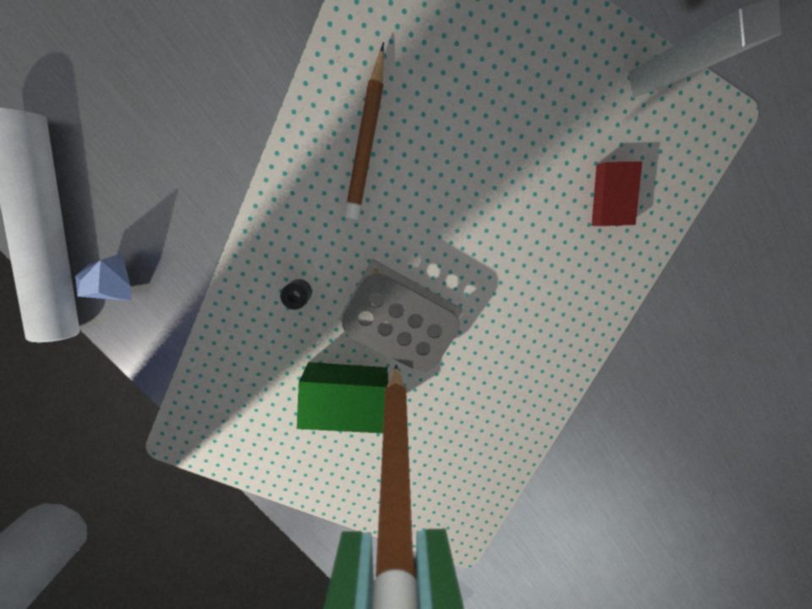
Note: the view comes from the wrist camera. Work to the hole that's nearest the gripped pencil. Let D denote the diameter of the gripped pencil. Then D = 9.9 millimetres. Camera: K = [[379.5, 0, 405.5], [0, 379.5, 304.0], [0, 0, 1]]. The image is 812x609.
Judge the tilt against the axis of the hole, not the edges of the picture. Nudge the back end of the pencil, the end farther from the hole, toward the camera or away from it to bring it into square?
Toward the camera
